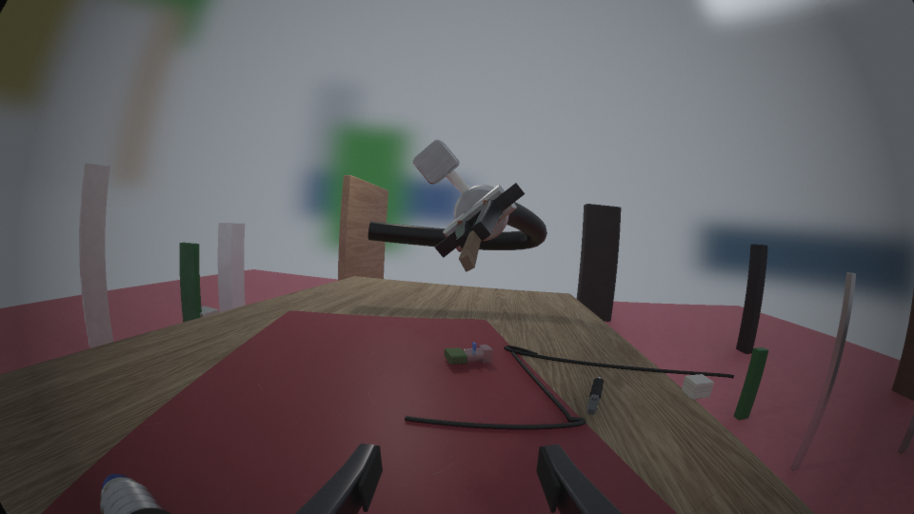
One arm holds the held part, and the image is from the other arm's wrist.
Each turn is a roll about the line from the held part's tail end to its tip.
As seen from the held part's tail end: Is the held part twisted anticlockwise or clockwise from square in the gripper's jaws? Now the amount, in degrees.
anticlockwise, 11°
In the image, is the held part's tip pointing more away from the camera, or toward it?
toward
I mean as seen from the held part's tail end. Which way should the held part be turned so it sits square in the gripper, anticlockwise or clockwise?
clockwise
